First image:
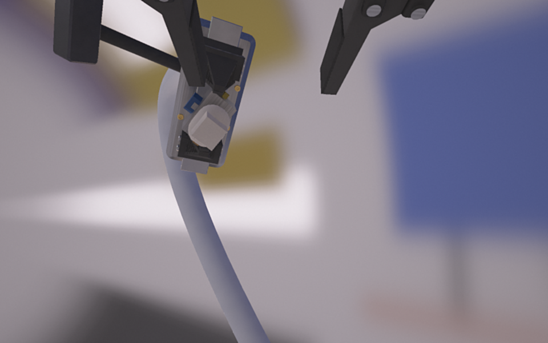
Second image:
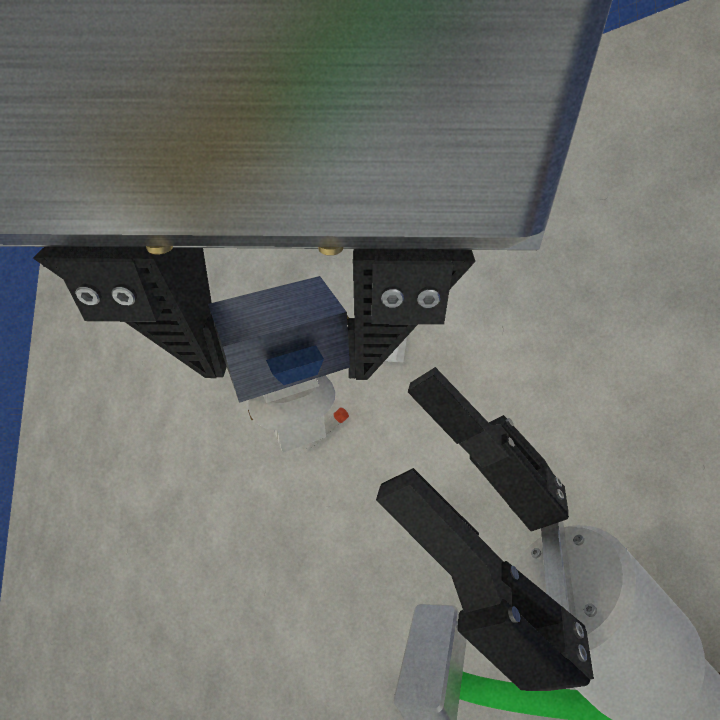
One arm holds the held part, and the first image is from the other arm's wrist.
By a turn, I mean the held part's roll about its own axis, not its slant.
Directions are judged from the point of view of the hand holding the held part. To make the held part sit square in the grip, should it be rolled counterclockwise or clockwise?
Clockwise
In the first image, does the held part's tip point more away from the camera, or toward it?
Toward
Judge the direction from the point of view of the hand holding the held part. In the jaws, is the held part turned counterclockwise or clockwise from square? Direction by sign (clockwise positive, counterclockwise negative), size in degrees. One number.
-25
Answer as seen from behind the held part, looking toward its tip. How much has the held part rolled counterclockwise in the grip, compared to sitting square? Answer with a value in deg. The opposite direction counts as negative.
25
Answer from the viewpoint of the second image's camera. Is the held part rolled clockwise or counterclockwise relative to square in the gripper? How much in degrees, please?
25° counterclockwise
